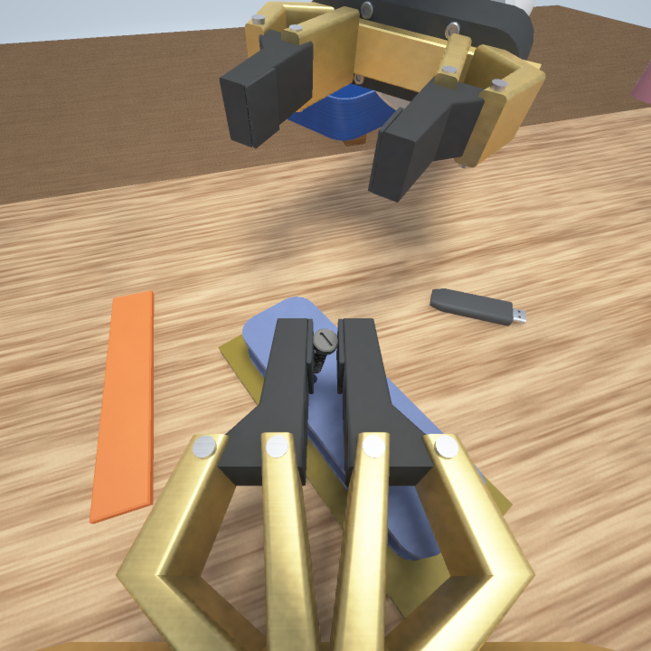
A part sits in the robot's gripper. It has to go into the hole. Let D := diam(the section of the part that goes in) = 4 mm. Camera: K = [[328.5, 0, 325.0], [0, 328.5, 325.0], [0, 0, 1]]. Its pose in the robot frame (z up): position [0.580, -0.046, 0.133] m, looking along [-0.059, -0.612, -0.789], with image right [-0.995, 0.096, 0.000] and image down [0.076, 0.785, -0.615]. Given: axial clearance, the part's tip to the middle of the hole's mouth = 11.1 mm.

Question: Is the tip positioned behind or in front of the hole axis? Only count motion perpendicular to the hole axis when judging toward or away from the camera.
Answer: In front
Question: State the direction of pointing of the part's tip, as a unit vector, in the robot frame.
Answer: [0.15, -0.15, -0.98]
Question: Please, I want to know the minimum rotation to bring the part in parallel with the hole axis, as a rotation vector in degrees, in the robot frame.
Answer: [9, 8, 0]
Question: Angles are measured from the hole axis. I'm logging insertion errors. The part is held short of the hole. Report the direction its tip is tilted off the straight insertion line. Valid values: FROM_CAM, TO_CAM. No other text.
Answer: FROM_CAM
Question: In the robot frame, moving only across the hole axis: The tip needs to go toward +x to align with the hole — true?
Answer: Yes
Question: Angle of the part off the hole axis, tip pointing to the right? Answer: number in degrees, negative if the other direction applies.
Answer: -9
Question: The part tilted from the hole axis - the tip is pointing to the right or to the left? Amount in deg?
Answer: 9° left
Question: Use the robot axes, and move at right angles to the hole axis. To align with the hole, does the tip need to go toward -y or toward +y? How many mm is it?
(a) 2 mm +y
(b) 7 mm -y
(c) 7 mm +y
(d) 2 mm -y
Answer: d
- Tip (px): (315, 368)
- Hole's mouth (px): (311, 378)
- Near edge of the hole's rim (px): (311, 384)
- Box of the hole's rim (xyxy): [305, 373, 317, 384]
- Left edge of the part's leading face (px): (309, 368)
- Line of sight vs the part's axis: 23°
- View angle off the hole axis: 29°
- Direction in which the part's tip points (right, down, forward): [-0.16, 0.49, 0.86]
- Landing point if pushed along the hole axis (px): (316, 383)
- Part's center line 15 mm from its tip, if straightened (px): (314, 343)
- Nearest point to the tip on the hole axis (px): (310, 363)
